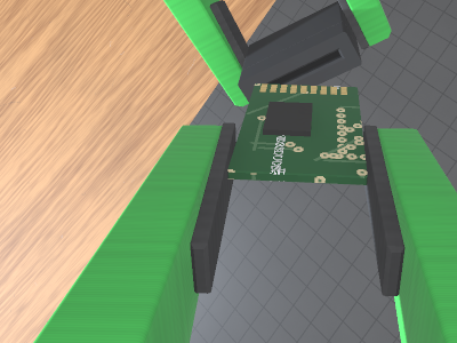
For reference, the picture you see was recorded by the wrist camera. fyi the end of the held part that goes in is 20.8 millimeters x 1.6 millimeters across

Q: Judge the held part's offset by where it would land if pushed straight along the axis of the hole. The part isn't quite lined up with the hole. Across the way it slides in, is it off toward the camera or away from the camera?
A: toward
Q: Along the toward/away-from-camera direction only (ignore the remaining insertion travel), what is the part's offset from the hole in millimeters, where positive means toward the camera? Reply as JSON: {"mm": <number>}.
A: {"mm": 3.6}
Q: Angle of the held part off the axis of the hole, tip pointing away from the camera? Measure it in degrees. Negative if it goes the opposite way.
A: 1
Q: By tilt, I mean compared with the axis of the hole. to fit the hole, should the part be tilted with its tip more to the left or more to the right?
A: left
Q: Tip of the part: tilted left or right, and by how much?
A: Right by 2°
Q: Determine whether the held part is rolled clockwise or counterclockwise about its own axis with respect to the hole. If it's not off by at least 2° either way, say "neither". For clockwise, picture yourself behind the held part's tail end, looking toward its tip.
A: Clockwise
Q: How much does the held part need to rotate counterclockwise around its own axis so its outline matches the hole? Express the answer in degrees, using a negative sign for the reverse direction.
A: 29
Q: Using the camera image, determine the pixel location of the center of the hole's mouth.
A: [299, 73]
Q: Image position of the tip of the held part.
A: [306, 88]
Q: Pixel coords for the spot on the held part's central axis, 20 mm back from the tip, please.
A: [301, 139]
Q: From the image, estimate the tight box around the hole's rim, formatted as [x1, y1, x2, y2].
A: [257, 51, 341, 95]
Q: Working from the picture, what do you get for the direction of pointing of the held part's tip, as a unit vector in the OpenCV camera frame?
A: [0.05, -0.37, 0.93]
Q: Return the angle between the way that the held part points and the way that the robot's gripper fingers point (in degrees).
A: 3
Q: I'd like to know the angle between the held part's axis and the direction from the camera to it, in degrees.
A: 25
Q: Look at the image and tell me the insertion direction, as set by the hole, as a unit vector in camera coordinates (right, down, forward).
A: [0.01, -0.39, 0.92]
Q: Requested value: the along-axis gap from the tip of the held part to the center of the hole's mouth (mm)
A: 14.7
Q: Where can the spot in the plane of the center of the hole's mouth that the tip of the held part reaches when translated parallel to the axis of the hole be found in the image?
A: [306, 59]
